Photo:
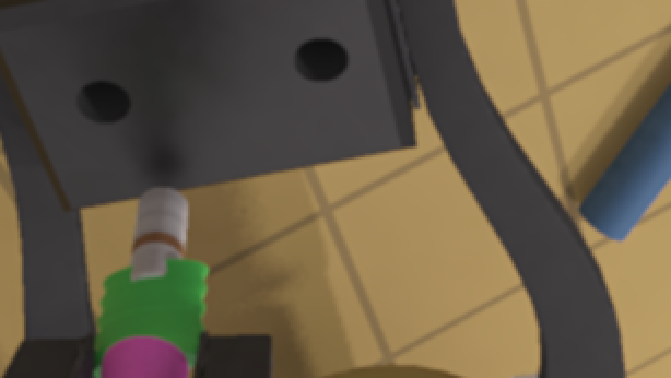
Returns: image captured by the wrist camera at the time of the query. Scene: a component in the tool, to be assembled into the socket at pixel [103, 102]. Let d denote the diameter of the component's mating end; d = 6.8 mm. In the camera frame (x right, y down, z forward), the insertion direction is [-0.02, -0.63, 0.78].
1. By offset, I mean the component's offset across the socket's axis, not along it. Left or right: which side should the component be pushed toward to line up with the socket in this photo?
left
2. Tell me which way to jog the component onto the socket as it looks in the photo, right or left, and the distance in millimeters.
Left, 9 millimeters
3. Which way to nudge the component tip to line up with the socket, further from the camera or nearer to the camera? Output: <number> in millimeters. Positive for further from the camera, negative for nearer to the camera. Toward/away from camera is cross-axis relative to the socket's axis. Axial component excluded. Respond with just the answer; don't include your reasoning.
-13
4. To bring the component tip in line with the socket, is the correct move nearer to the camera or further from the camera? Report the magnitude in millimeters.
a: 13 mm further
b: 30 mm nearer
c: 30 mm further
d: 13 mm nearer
d
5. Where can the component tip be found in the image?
[163, 205]
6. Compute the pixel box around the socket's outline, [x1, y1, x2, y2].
[76, 81, 130, 123]
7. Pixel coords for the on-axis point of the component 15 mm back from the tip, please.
[154, 281]
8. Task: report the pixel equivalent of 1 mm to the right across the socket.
7.7
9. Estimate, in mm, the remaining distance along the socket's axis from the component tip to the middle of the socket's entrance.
4 mm
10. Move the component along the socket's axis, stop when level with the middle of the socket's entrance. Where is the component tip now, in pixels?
[164, 186]
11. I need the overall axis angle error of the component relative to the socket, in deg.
2
